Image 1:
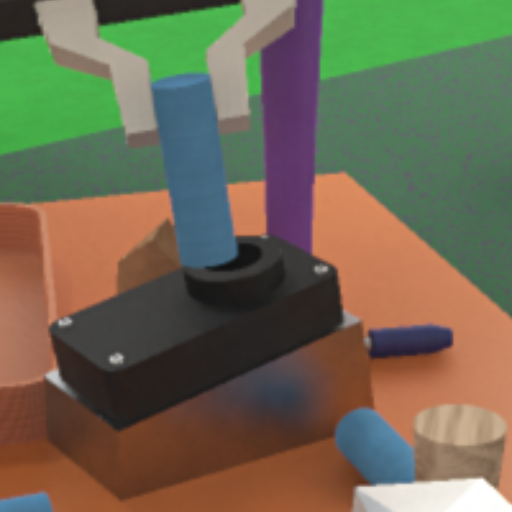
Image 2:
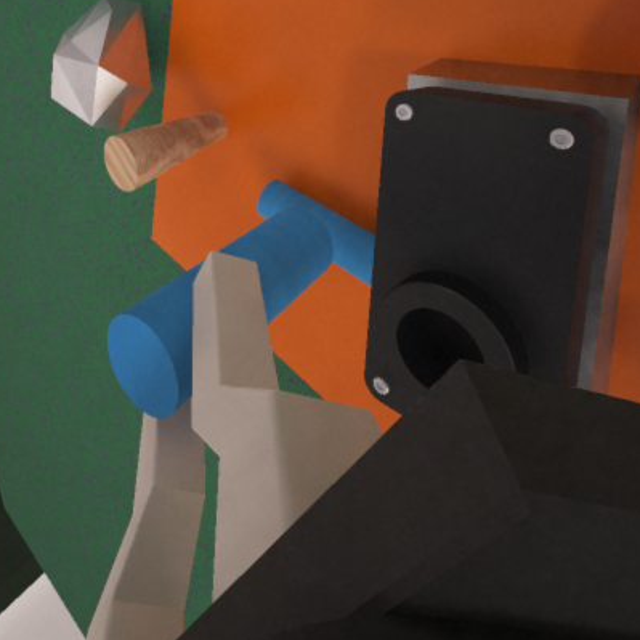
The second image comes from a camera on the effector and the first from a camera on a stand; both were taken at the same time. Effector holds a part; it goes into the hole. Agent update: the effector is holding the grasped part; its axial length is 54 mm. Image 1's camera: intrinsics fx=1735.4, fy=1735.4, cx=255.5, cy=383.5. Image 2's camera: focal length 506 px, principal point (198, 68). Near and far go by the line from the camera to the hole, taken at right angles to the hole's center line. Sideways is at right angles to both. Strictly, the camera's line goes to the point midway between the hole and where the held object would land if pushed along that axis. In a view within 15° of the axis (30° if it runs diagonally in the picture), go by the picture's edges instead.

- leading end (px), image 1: (208, 257)
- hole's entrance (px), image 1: (231, 257)
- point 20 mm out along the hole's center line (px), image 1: (222, 201)
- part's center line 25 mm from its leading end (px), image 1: (196, 177)
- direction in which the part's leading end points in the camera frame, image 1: [0.14, 0.91, 0.38]
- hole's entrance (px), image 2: (438, 353)
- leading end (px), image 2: (301, 241)
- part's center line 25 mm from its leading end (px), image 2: (242, 286)
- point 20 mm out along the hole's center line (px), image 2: (400, 393)
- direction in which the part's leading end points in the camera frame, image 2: [0.65, -0.13, 0.75]
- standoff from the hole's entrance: 18.3 mm
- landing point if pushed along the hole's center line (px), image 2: (340, 222)
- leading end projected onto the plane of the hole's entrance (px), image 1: (218, 310)
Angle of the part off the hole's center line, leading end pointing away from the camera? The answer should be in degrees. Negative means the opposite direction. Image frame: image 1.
-8
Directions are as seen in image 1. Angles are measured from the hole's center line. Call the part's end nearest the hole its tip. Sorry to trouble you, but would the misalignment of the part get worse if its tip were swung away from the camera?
No
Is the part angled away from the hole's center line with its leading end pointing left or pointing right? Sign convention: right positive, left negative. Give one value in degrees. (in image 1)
-1
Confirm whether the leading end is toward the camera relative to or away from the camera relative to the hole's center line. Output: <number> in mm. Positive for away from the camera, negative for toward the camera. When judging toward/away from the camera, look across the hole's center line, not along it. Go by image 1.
-35.6
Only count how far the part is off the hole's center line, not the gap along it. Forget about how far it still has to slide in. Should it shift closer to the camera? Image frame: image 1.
No
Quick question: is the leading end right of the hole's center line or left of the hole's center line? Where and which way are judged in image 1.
left
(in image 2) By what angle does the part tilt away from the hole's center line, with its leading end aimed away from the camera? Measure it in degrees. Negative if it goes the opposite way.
1
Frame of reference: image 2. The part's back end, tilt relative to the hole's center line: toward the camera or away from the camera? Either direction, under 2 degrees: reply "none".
none
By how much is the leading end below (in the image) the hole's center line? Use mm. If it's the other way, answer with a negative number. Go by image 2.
-36.3
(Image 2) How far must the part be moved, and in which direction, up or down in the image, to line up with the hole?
36.3 mm down
